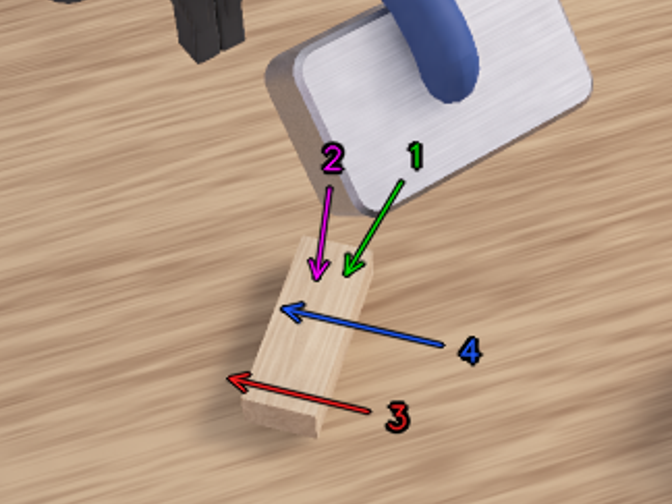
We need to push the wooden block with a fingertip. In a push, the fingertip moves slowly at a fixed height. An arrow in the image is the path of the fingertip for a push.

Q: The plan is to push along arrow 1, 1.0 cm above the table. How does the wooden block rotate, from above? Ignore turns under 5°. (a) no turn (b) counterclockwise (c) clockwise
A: a
